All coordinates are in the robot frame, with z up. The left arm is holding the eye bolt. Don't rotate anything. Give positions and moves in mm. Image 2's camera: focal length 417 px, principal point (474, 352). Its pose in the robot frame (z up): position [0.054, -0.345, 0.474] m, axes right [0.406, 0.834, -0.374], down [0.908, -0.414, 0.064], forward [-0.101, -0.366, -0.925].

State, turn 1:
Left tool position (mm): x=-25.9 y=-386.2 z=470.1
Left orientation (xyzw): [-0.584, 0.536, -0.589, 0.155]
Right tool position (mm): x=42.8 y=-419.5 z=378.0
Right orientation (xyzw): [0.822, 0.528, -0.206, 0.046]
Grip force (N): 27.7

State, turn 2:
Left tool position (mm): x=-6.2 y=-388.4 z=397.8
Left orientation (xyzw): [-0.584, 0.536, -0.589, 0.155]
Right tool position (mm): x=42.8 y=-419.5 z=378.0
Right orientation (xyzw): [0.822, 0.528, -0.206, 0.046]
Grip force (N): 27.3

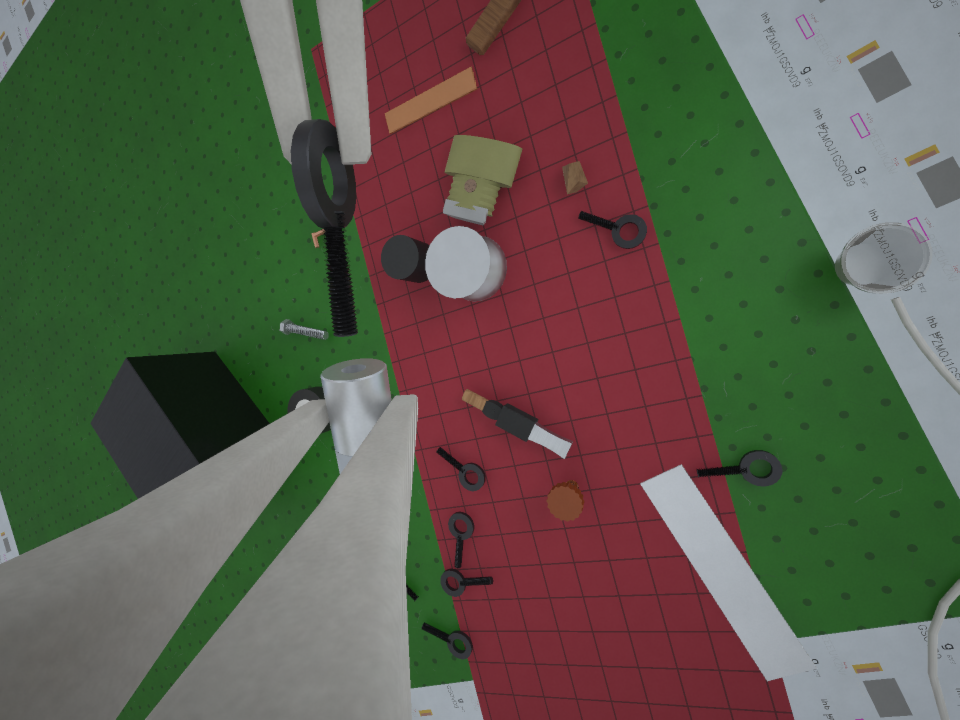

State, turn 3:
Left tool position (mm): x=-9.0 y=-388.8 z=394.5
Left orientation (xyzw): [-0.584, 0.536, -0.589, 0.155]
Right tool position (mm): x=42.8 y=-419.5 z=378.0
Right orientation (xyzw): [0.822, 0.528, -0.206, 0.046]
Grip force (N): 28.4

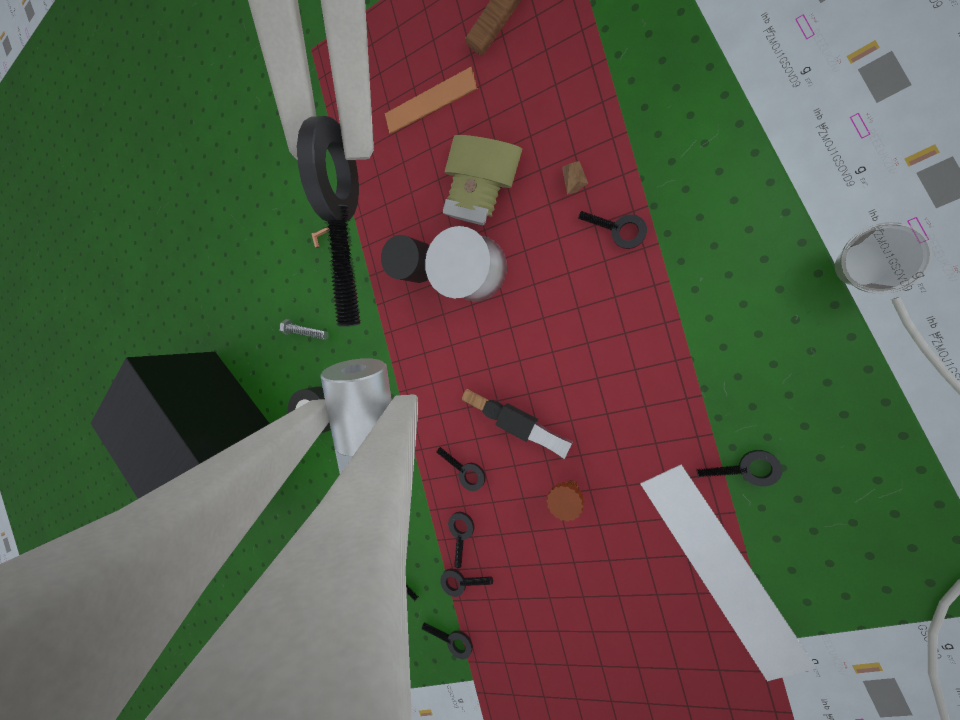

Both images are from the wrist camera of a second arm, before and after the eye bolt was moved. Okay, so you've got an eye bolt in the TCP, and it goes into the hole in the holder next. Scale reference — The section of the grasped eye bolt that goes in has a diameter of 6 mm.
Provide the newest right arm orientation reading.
[0.822, 0.528, -0.206, 0.046]
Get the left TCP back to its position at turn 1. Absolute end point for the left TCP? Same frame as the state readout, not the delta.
x=-25.9 y=-386.2 z=470.1
